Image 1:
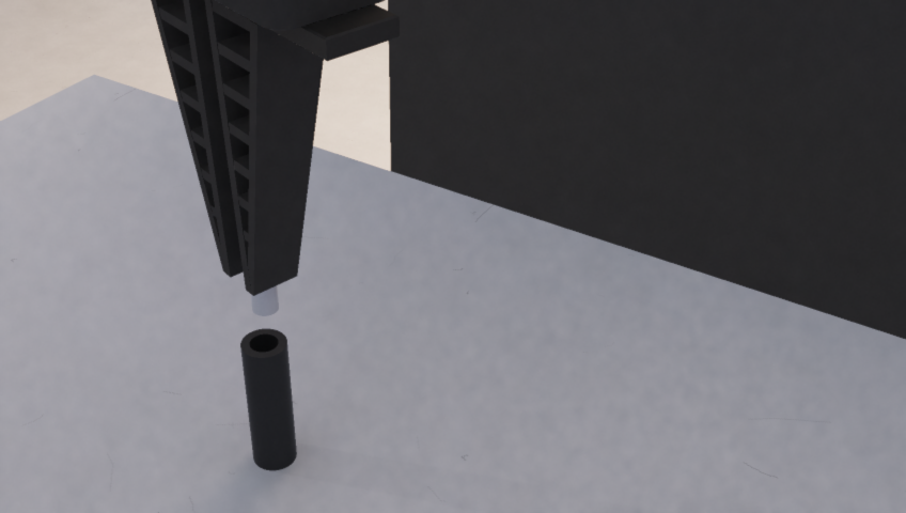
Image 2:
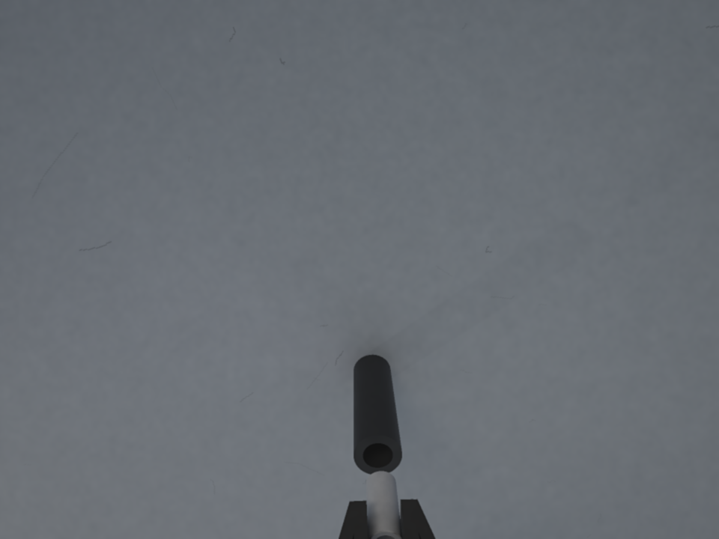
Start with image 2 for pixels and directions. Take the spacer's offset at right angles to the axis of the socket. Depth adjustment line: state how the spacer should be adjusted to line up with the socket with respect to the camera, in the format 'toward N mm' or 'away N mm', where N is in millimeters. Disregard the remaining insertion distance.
away 1.7 mm
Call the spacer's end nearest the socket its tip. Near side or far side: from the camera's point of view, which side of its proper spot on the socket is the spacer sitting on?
Near side
